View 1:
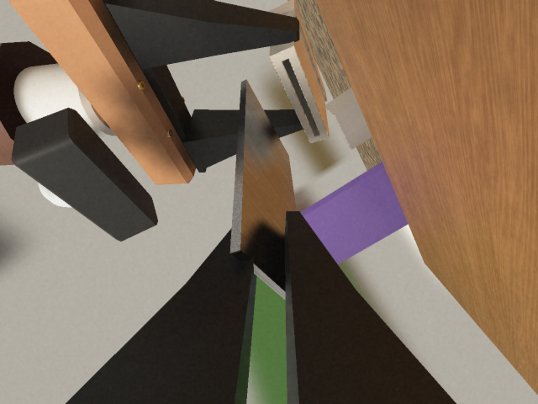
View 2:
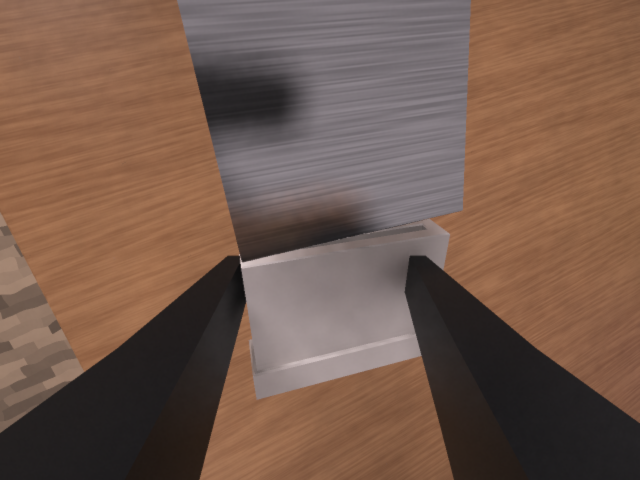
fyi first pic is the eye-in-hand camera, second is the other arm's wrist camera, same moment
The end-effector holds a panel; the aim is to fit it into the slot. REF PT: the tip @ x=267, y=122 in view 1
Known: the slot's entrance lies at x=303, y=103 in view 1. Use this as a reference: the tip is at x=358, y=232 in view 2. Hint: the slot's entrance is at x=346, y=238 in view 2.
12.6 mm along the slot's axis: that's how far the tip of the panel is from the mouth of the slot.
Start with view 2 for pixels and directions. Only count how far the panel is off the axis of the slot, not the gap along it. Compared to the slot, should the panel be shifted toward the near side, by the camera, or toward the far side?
Toward the far side, 20.1 mm.

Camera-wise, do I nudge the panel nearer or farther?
farther

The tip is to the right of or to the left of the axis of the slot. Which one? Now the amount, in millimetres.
right, 3.0 mm

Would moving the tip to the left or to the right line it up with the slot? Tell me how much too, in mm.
left, 3.0 mm

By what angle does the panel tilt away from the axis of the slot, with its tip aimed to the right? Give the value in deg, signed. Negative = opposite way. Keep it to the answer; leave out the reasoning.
7

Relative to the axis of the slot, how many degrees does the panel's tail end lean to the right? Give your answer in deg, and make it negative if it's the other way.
-7

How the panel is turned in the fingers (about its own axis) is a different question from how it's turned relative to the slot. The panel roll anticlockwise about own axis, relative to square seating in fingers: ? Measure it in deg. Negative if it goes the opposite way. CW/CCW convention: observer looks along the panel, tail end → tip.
26

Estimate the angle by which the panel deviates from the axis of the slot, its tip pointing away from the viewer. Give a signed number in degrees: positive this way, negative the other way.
-5
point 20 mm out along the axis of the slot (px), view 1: x=304, y=126
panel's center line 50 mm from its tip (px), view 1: x=272, y=187
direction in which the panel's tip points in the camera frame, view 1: [-0.05, -0.73, 0.68]
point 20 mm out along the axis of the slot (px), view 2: x=348, y=174
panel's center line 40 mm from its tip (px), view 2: x=340, y=33
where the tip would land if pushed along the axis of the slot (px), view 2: x=356, y=277
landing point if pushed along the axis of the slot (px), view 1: x=268, y=108

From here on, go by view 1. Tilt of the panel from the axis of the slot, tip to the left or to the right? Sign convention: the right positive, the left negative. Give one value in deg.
-5

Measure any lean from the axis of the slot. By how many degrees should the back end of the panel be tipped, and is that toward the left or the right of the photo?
5°, toward the left.
